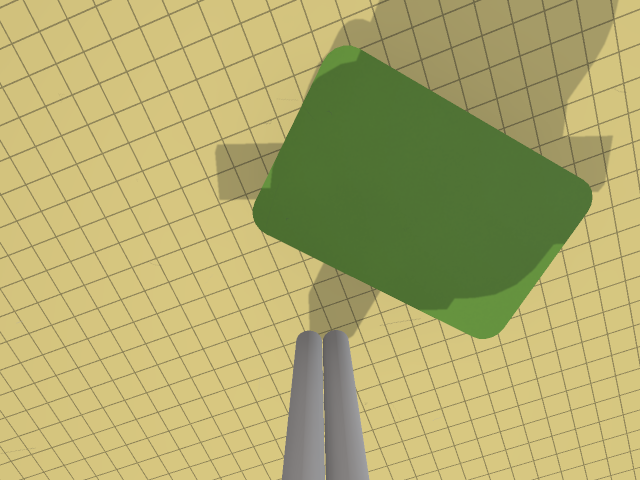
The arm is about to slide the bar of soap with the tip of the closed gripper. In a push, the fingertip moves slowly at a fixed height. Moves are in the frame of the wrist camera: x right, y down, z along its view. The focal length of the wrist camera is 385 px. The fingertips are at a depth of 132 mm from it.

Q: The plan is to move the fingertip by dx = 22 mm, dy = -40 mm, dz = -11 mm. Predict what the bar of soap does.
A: It slides along with almost no turn.

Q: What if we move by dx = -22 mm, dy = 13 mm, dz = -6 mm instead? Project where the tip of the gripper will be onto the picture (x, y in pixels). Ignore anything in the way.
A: (256, 405)

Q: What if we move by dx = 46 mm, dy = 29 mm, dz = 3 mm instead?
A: (452, 439)

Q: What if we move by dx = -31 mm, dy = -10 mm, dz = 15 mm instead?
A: (241, 320)
